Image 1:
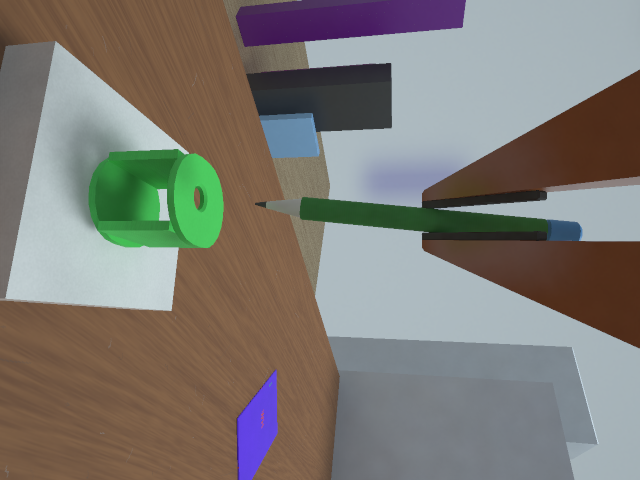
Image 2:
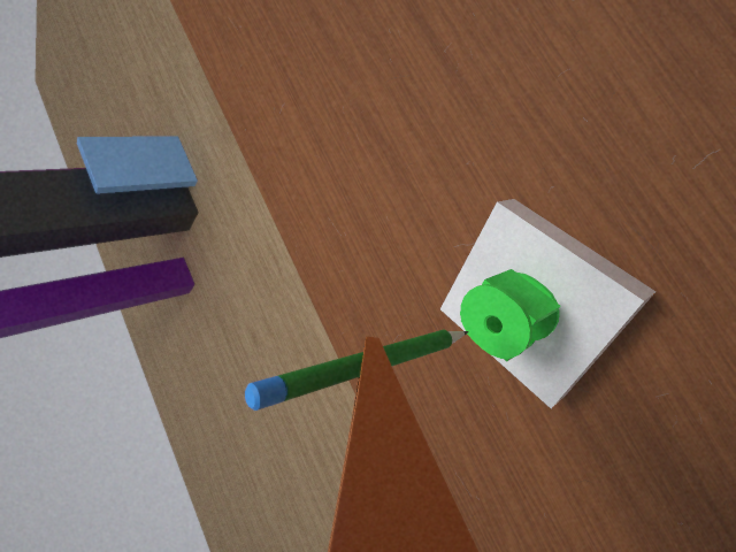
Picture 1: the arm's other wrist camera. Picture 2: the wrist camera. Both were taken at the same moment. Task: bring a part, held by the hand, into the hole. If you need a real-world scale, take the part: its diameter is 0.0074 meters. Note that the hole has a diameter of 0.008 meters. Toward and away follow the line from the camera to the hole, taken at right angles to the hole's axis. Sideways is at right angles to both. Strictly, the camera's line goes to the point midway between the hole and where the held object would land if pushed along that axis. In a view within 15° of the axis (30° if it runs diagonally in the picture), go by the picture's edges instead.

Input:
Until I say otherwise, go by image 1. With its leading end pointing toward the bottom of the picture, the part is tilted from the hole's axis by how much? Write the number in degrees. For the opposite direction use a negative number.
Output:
-6
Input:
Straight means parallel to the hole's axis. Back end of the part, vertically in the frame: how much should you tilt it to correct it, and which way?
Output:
6°, up
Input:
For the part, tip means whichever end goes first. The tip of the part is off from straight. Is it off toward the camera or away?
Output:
toward
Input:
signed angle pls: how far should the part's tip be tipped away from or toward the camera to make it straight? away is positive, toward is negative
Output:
+3°
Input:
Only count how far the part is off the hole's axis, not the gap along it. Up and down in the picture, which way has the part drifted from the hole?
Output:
Down
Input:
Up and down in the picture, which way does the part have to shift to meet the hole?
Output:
Up
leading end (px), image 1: [255, 203]
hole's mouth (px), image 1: [200, 197]
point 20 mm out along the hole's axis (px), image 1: [258, 196]
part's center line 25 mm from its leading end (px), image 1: [330, 210]
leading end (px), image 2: [467, 331]
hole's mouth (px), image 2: [493, 325]
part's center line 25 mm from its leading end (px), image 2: [429, 343]
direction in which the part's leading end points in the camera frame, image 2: [0.73, -0.09, 0.68]
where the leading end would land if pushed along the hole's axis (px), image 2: [491, 319]
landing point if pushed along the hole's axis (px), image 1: [203, 204]
